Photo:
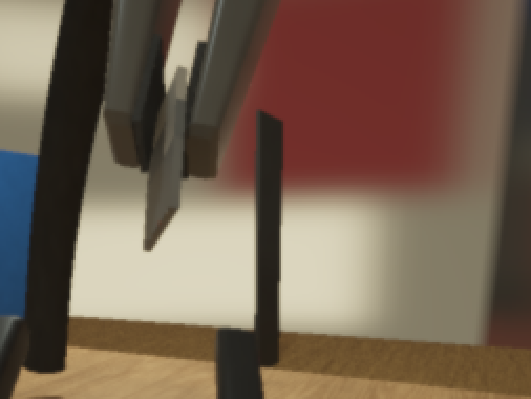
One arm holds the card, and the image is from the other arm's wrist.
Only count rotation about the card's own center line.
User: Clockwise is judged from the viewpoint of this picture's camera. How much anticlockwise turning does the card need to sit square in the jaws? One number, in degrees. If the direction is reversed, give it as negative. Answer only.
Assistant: 19
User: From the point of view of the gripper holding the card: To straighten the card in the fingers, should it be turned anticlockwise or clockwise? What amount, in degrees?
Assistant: clockwise, 19°
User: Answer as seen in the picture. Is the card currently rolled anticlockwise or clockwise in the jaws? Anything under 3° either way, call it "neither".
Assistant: clockwise
